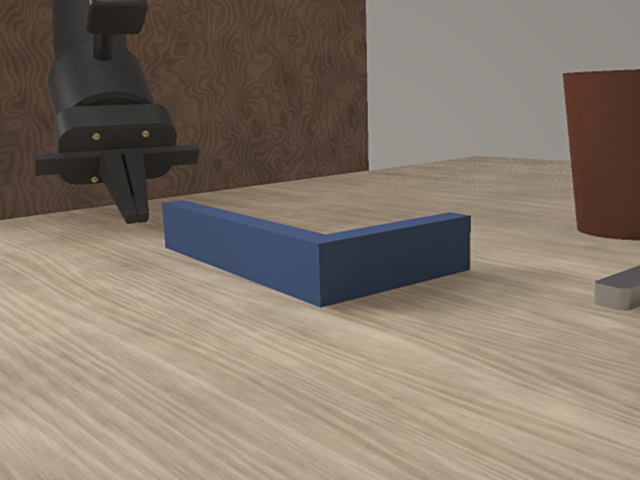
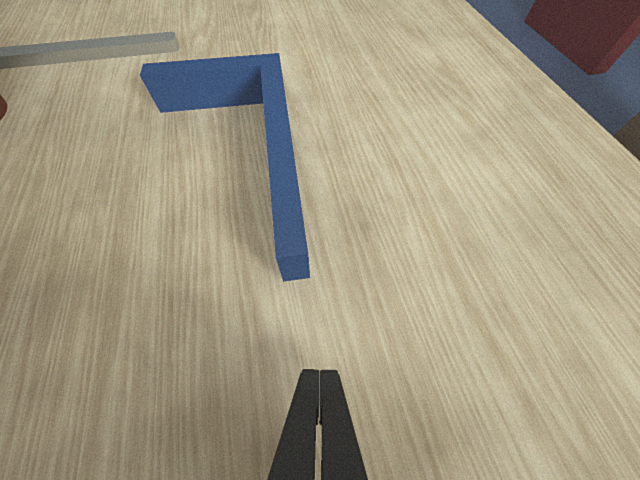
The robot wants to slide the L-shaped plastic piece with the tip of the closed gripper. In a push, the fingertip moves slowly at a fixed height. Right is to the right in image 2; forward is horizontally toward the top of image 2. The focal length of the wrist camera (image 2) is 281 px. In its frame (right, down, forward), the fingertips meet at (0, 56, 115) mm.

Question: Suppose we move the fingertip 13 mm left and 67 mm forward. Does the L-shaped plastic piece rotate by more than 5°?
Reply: No
